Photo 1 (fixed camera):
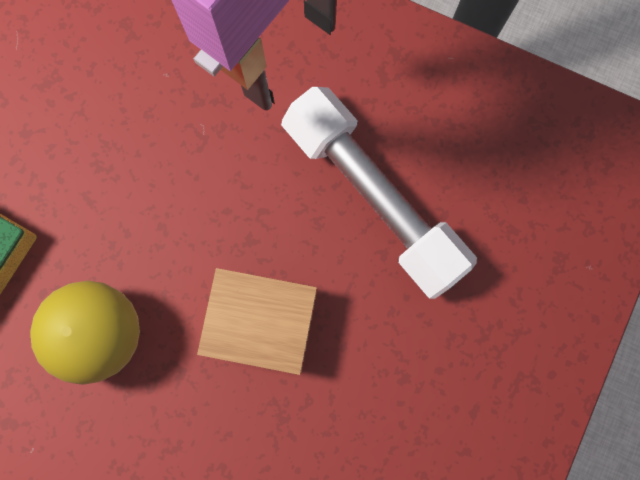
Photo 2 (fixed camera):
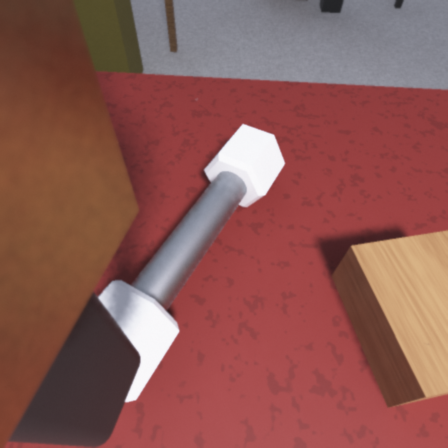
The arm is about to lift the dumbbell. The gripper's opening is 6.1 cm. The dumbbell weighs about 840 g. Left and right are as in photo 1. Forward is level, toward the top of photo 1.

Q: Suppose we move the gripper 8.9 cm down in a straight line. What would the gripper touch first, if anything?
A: Nothing
